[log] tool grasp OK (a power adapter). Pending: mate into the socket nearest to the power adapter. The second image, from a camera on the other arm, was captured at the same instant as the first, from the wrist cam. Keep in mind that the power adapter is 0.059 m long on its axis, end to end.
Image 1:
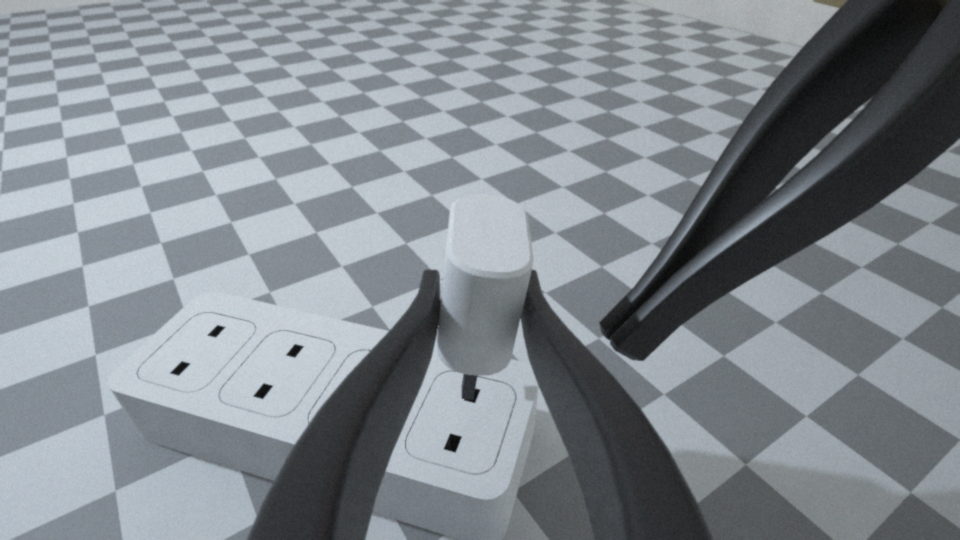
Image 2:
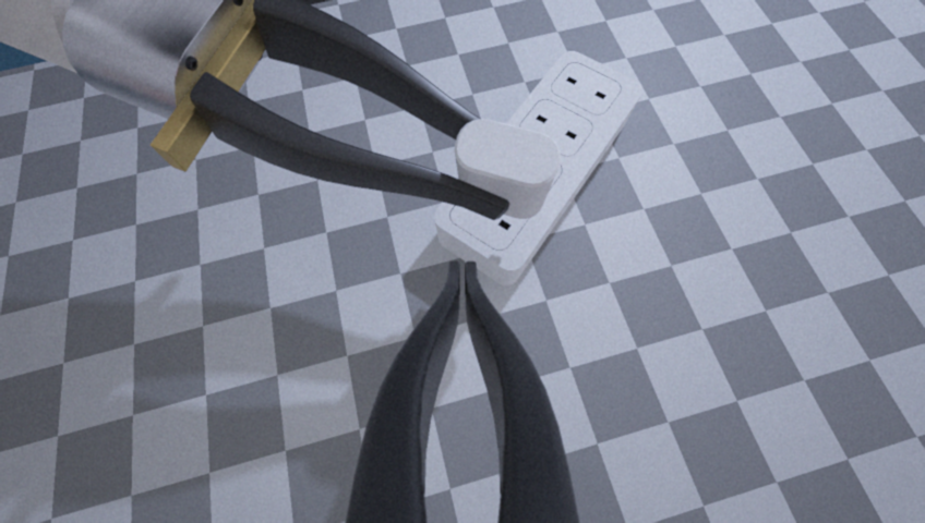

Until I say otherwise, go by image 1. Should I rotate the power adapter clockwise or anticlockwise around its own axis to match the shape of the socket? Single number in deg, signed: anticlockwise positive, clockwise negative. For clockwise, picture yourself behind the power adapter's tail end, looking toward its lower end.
-17
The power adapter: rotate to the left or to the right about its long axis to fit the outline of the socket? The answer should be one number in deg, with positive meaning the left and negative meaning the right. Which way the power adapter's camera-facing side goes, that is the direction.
17
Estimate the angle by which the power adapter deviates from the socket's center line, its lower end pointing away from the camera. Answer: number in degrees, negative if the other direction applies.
0
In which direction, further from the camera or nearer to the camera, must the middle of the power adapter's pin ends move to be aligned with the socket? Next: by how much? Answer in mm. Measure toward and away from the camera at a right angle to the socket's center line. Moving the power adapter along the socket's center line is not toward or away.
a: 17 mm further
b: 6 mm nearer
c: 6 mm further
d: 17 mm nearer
b
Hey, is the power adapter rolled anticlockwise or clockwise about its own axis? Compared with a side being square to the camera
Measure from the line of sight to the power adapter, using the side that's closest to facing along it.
Anticlockwise
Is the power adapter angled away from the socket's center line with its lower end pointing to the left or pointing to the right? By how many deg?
Left, 7°
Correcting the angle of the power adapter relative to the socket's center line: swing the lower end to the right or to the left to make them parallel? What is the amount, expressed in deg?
Right, 7°
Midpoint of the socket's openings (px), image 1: (462, 417)
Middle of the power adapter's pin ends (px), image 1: (467, 368)
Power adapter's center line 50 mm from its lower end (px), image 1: (486, 253)
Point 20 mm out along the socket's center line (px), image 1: (461, 381)
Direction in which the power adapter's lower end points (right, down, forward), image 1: [-0.12, 0.79, 0.61]
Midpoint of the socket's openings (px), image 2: (489, 215)
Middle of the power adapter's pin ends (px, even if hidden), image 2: (500, 205)
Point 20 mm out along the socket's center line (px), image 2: (490, 198)
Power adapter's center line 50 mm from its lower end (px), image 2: (505, 161)
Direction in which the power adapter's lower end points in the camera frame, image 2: [0.05, 0.22, 0.98]
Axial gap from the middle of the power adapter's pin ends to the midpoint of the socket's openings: 20 mm
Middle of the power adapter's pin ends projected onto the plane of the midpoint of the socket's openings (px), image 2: (498, 221)
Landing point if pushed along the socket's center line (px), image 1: (468, 404)
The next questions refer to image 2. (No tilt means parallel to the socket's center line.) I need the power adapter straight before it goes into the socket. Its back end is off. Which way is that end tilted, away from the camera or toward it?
Toward the camera.
